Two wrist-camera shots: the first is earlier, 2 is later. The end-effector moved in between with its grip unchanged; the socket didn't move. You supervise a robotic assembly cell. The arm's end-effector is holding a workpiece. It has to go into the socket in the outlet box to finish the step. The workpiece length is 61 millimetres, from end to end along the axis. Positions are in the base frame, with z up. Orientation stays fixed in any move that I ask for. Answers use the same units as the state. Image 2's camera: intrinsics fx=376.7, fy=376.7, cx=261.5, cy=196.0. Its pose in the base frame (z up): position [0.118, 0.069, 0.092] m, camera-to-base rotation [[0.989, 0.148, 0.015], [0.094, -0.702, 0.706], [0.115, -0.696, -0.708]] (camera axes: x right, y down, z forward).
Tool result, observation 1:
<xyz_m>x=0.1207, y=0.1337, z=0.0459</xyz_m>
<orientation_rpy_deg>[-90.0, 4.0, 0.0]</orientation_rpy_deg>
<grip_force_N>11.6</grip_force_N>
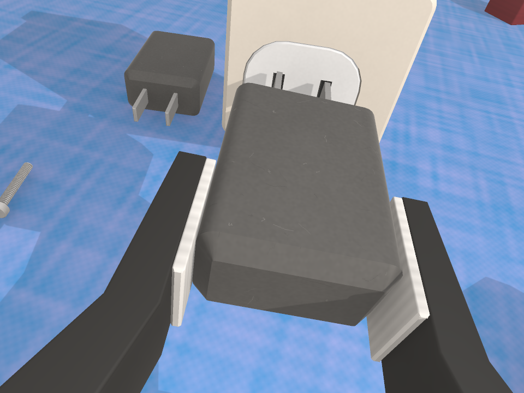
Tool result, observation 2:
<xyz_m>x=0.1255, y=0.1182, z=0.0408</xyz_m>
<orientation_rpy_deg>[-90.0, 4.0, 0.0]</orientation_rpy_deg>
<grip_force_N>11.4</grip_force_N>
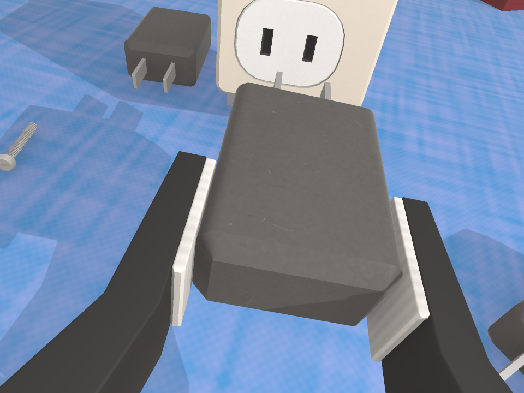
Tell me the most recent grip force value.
11.4 N
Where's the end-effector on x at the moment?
0.1255
